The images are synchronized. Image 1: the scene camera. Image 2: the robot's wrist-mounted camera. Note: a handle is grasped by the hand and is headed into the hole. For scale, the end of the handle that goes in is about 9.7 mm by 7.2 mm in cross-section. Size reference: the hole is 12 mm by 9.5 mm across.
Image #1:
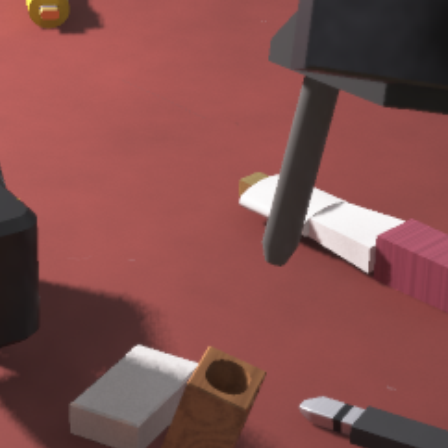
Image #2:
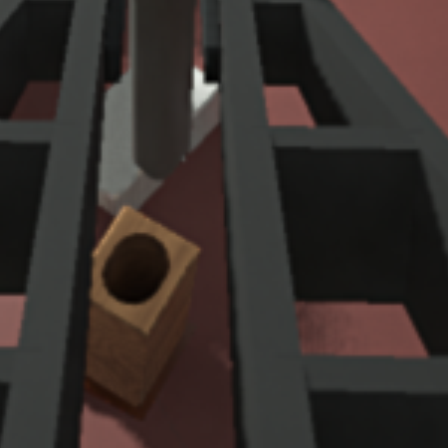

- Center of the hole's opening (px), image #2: x=136, y=268
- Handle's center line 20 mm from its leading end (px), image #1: x=299, y=172
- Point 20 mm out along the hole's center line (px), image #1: x=258, y=304
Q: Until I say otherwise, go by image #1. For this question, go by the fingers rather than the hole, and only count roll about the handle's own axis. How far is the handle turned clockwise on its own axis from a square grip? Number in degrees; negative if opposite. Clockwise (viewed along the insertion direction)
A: 31
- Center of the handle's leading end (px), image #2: x=161, y=164
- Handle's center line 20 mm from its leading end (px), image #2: x=162, y=74
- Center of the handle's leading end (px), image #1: x=275, y=260
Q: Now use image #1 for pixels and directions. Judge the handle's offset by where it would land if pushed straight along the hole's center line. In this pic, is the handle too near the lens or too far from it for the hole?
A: Too far
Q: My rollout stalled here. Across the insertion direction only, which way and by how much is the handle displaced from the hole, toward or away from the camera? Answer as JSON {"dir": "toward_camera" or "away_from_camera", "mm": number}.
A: {"dir": "away_from_camera", "mm": 6}
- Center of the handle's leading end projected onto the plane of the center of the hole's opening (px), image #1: x=233, y=361
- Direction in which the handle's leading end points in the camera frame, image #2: [0.01, 0.74, 0.67]
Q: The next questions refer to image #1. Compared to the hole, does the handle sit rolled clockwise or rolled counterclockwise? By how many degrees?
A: 1 degree clockwise
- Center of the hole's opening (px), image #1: x=228, y=376
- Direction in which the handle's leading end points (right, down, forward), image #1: [-0.21, 0.91, 0.36]
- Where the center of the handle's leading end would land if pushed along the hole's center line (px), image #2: x=153, y=235
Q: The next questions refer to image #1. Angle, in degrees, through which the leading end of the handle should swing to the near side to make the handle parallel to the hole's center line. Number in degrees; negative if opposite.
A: -10
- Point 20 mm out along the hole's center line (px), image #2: x=140, y=220
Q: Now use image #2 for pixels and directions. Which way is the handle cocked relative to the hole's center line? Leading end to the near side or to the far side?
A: Near side
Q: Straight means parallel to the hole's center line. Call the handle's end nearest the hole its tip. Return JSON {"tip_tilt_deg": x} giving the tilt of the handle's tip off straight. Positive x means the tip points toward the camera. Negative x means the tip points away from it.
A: {"tip_tilt_deg": 12}
